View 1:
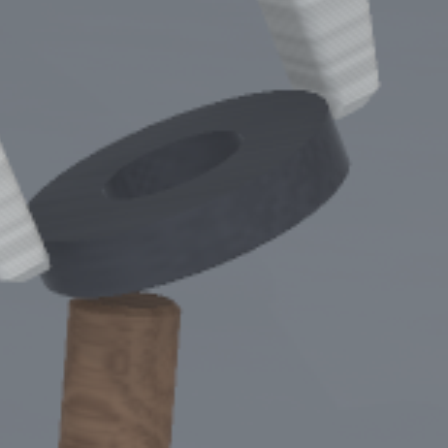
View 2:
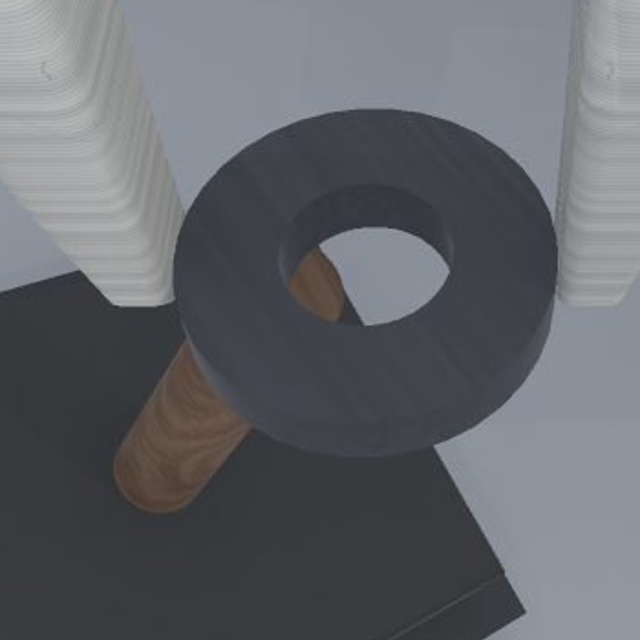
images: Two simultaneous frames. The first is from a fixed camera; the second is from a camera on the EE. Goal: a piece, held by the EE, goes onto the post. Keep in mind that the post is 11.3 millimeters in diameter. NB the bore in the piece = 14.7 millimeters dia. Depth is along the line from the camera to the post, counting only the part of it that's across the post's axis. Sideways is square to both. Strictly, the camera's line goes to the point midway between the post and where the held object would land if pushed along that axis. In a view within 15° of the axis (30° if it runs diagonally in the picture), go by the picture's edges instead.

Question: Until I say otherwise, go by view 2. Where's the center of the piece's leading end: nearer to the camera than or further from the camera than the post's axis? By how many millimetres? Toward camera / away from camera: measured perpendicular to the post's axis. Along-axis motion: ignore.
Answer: nearer, 2.3 mm
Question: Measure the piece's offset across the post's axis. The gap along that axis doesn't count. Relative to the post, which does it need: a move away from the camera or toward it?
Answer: away
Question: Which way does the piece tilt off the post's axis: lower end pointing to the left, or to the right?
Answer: right
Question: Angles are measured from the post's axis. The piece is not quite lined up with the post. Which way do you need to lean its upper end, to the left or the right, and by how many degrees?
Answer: To the right, 24°
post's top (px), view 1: (125, 298)
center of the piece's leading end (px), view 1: (195, 221)
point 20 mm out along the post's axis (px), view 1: (140, 101)
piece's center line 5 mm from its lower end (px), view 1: (177, 176)
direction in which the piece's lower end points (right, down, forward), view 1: [0.40, 0.87, 0.28]
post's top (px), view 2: (291, 281)
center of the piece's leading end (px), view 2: (371, 293)
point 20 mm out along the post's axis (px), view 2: (374, 164)
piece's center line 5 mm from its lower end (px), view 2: (367, 261)
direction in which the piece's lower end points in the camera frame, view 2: [0.00, 0.56, 0.83]
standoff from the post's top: 8.8 mm
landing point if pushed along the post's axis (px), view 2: (335, 338)
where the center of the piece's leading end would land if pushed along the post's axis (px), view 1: (188, 308)
